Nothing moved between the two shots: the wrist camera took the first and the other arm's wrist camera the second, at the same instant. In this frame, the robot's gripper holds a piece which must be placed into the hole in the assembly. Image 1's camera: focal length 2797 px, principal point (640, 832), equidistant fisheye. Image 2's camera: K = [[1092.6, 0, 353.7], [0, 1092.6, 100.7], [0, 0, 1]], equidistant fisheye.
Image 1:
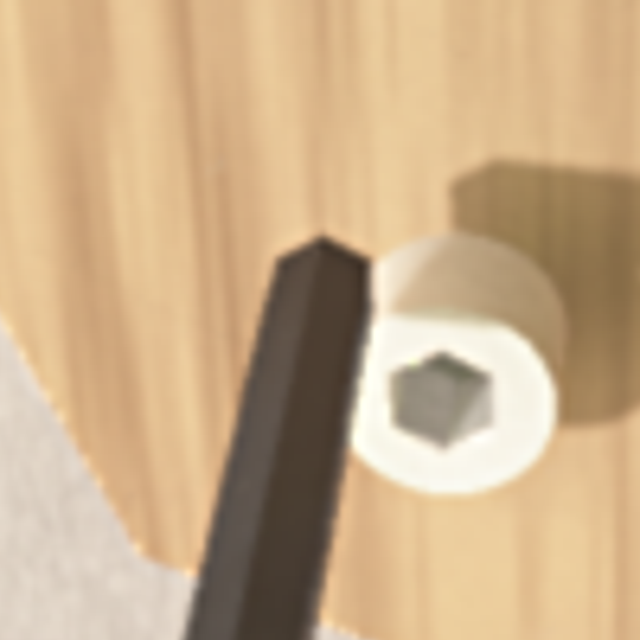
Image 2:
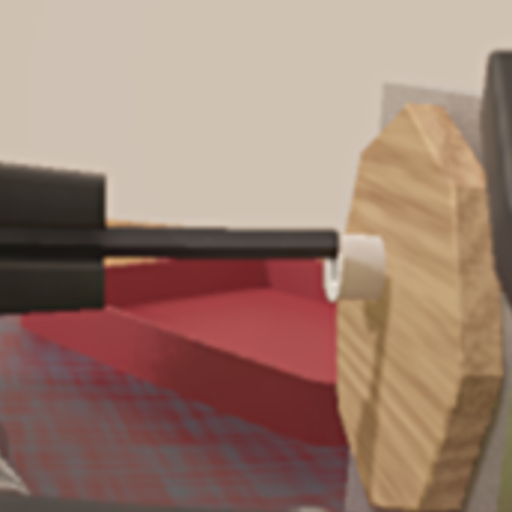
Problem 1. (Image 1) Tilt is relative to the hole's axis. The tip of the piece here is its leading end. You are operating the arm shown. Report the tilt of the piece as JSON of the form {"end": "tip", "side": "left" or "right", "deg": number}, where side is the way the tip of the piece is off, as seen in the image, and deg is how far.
{"end": "tip", "side": "left", "deg": 2}
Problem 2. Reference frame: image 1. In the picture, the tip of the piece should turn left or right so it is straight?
right
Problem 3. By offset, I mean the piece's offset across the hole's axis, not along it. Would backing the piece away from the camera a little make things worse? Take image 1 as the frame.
No
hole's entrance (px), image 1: (444, 402)
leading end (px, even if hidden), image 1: (326, 280)
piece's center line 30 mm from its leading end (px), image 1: (261, 584)
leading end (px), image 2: (337, 244)
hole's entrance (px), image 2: (333, 267)
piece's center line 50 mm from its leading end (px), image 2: (75, 240)
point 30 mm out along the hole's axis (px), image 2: (185, 261)
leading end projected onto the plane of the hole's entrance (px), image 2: (347, 244)
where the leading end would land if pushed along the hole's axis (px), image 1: (331, 263)
